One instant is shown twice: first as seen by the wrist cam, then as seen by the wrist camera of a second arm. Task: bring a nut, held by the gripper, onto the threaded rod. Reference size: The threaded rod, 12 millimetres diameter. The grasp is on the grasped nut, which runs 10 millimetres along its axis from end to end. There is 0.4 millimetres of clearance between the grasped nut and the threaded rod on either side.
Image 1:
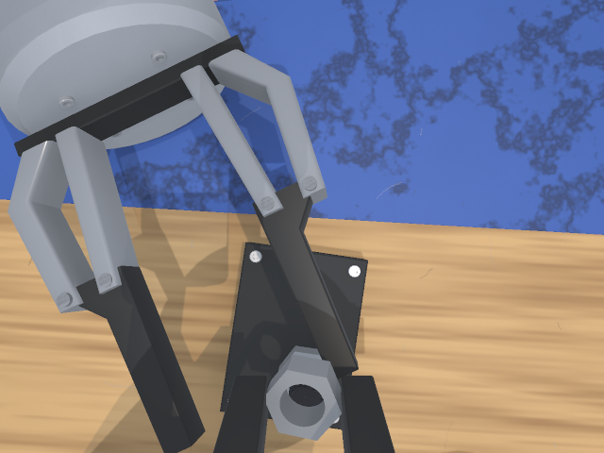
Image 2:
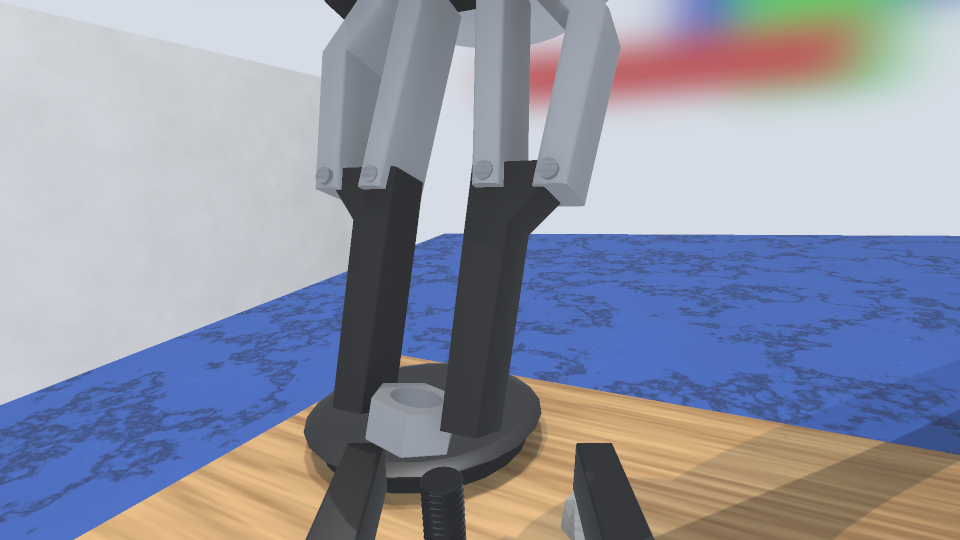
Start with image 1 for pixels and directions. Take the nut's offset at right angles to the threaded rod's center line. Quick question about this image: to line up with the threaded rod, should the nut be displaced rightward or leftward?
It should be displaced leftward.
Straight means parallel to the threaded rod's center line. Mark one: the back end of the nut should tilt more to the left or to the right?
right
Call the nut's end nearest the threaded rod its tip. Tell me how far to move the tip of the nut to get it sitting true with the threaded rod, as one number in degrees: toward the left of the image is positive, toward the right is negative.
8°
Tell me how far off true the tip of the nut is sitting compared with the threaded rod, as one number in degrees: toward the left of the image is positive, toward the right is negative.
-8°
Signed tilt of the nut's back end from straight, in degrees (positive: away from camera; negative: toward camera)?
+11°
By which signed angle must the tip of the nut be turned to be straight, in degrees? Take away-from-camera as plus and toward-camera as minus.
+11°
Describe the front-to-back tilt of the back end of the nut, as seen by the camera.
Leaning away from the camera
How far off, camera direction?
12.2 mm too close to the camera.
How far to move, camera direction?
12.2 mm away from the camera.
